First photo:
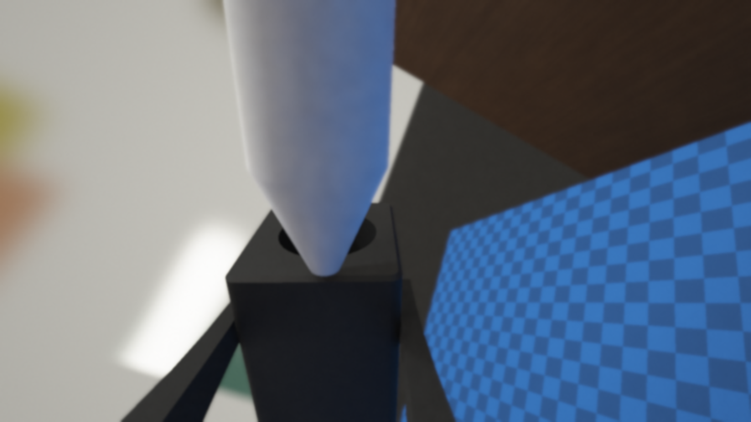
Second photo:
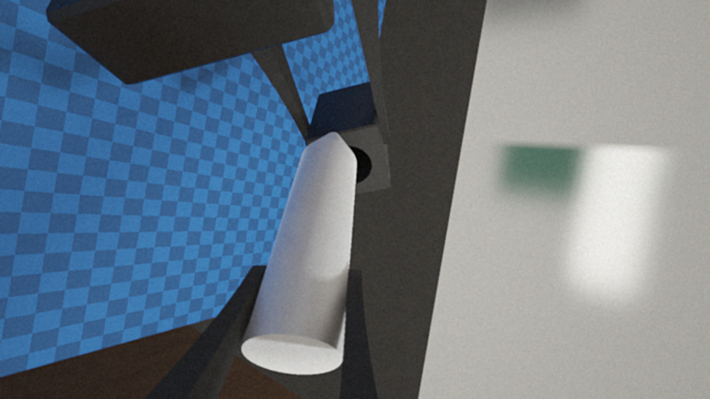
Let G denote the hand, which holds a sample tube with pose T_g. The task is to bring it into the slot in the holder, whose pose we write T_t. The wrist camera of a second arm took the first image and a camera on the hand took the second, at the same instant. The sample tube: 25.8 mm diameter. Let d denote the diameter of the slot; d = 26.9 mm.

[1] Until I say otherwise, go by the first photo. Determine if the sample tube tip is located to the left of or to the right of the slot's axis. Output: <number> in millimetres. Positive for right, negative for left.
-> -1
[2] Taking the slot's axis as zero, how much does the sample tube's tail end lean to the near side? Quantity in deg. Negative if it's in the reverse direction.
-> 0
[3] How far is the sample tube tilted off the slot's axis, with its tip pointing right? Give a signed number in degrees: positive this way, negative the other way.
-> -1
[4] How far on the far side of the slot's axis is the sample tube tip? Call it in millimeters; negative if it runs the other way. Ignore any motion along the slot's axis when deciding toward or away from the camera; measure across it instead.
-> -21
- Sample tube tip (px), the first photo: [325, 267]
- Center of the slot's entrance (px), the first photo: [328, 231]
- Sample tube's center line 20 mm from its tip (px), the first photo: [321, 179]
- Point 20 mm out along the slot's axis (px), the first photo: [323, 161]
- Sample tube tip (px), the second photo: [333, 137]
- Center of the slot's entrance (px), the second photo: [348, 166]
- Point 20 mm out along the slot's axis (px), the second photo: [346, 188]
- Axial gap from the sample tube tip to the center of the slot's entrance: 2 mm
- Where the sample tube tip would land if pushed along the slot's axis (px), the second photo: [334, 135]
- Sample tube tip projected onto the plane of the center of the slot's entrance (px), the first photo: [325, 275]
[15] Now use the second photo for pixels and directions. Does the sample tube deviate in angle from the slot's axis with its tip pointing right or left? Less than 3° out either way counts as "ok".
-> ok
